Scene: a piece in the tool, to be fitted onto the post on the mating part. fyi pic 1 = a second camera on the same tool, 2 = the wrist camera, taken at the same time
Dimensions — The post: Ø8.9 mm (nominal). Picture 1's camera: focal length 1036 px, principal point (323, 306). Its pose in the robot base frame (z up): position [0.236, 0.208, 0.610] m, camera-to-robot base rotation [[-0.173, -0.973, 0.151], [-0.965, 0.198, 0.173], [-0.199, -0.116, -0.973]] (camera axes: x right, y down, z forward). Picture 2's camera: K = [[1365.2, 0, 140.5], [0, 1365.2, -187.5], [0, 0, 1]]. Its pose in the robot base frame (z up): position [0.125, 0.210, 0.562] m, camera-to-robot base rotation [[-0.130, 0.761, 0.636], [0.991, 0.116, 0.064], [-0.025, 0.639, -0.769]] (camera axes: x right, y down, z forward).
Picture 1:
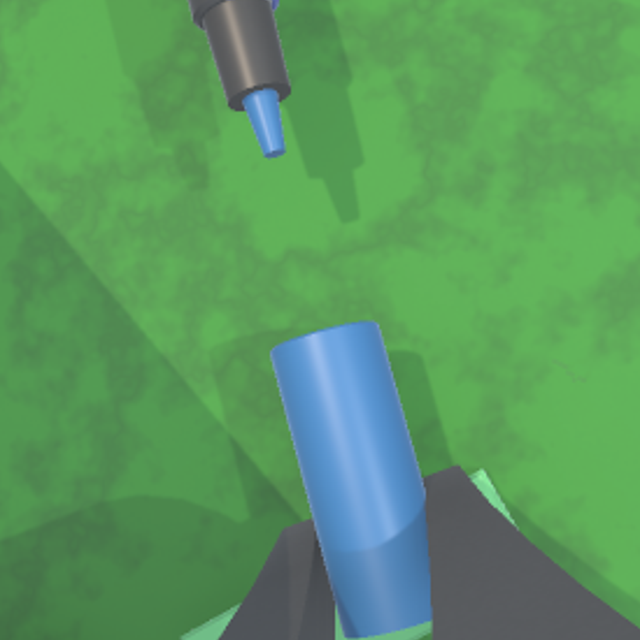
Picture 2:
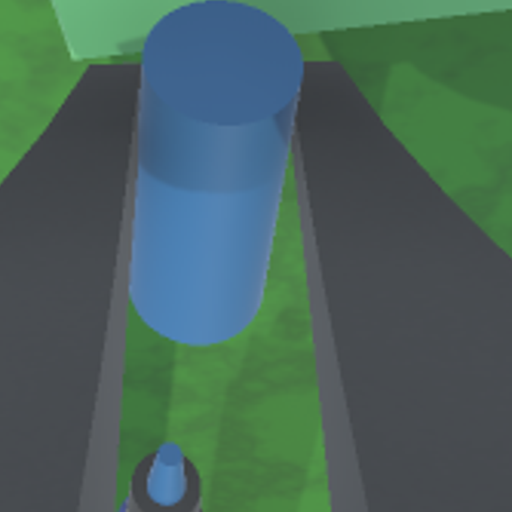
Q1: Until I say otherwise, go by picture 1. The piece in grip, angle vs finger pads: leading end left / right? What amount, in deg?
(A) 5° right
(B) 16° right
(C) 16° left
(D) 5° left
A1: A
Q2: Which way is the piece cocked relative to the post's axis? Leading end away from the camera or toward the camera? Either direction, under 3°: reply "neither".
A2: neither
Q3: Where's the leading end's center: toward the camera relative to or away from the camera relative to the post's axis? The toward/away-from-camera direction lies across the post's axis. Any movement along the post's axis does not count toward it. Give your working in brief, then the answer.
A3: Picture 1: leading end at (323, 336), post at (275, 153)
Picture 2: leading end at (195, 283), post at (169, 454)
Let g be the gap along the axis, d the offset away from picture 1's camera, and s the offset to the right in picture 1
s ≈ -0.1 mm
In picture 1 it looks 23.6 mm out along the axis: 0.95 g + 0.31 d = 23.6
In picture 2 it looks 16.4 mm out along the axis: 0.43 g + 0.9 d + 0.06 s = 16.4
Solving: g = 22.4 mm, d = 7.5 mm
So: Away
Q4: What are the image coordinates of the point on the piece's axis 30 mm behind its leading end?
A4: (387, 573)
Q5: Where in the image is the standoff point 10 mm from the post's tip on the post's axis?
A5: (295, 230)
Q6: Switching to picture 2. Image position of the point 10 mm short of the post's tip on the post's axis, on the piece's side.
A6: (175, 410)
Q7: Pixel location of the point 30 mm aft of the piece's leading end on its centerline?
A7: (217, 101)
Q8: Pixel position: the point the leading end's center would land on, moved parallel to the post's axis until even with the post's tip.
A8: (182, 389)
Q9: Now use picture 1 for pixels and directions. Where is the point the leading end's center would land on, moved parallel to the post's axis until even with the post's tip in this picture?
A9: (279, 172)
